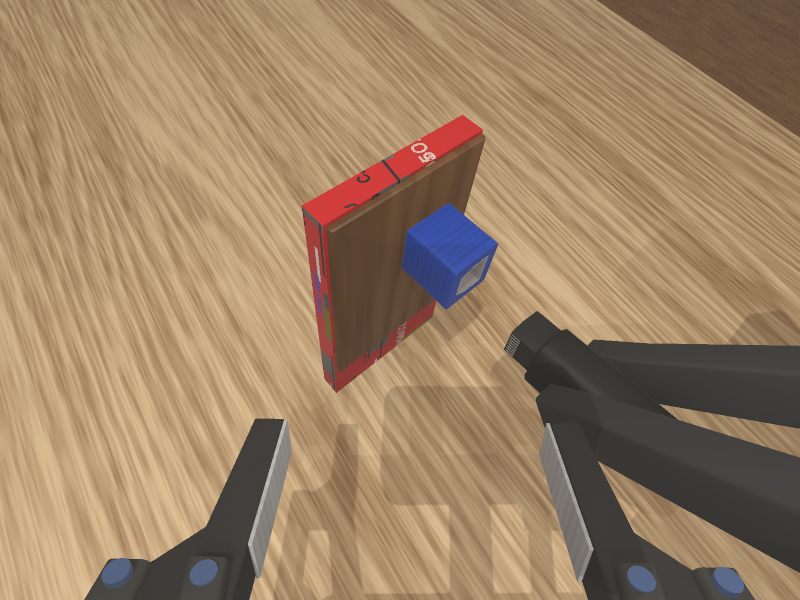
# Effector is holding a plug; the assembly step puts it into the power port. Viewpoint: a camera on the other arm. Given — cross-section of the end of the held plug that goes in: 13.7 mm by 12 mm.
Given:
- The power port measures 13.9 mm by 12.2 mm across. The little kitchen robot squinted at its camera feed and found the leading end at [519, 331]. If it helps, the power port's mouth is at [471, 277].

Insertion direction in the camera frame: [-0.67, -0.65, 0.35]
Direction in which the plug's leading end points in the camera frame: [-0.65, -0.62, 0.44]
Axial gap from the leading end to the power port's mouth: 25.0 mm
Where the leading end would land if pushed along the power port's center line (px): [464, 283]
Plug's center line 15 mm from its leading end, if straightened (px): [555, 363]
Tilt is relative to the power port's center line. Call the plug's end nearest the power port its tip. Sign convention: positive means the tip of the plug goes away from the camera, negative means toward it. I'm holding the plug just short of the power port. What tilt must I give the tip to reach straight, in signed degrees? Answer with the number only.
-6
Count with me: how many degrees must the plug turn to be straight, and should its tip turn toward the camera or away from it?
6 degrees, toward the camera.
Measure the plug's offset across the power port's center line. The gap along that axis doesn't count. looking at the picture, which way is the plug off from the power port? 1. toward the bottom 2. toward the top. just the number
1
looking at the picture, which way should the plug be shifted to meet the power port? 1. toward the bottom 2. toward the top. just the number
2
